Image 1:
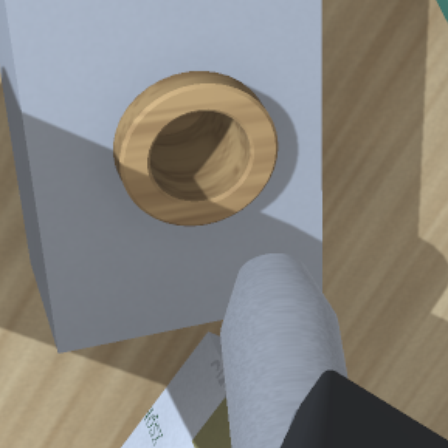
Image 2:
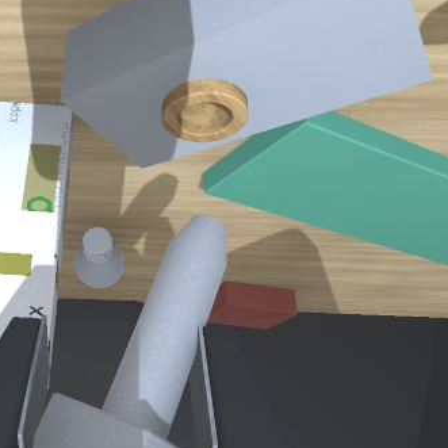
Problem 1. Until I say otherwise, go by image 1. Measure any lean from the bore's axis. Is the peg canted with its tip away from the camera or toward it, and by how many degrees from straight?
Tip toward the camera, 12°
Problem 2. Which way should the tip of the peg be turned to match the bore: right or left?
Left
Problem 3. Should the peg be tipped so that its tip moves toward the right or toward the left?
Its tip should move toward the left.
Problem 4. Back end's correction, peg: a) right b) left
a
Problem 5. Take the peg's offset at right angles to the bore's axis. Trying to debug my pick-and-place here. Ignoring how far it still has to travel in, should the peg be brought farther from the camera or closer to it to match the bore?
Closer
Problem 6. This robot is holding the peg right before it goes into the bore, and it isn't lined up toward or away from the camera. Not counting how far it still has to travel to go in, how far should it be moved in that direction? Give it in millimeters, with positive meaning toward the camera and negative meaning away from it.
+0.7 mm
